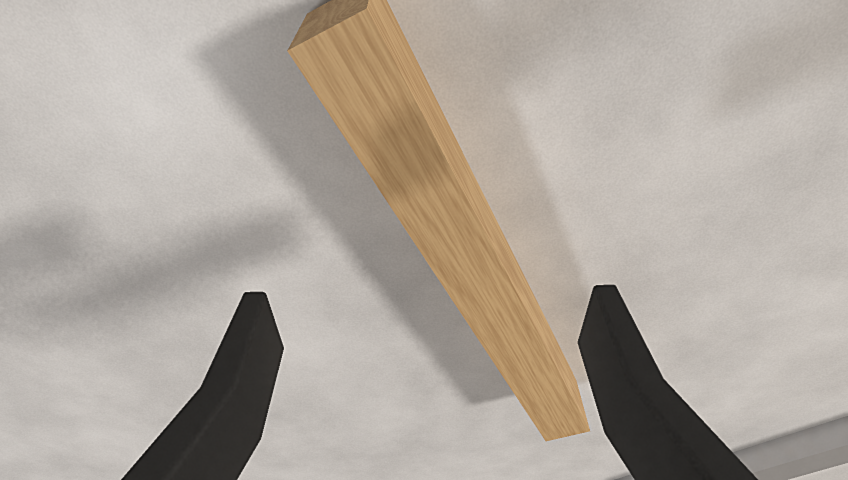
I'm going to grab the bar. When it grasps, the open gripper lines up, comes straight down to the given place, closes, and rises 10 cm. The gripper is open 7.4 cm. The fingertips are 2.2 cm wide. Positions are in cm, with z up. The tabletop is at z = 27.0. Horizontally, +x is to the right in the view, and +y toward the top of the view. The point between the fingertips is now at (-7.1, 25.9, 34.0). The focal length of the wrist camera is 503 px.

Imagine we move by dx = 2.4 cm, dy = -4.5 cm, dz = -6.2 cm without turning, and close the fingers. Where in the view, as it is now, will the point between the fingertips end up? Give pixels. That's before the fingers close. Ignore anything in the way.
(487, 272)

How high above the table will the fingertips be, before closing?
0.8 cm

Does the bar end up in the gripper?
Yes.
